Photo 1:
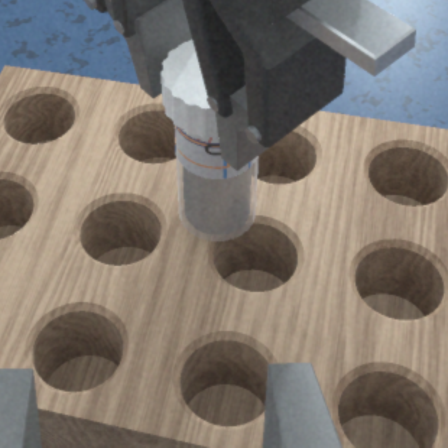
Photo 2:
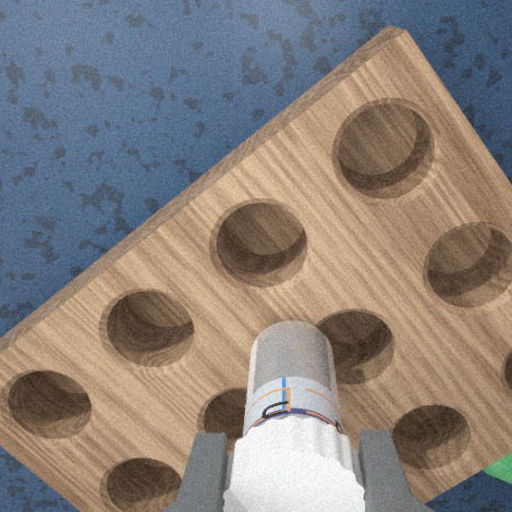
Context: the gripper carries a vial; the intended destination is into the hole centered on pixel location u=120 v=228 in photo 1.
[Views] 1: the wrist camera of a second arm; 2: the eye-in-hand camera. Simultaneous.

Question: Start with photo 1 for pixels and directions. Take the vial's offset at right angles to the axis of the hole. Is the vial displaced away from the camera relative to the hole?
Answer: Yes
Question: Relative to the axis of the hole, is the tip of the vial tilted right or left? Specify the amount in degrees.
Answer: 0°
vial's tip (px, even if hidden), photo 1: (217,212)
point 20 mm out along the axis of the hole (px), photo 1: (115,189)
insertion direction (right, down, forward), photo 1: [0.04, 0.72, 0.69]
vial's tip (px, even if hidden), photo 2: (291,354)
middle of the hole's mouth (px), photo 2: (243,425)
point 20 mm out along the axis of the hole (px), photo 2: (239,466)
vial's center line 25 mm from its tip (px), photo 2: (292,401)
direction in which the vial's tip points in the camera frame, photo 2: [-0.02, -0.38, 0.93]
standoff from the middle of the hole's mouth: 1.8 mm
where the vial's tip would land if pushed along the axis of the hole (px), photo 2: (291,352)
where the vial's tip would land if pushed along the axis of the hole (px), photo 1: (217,215)
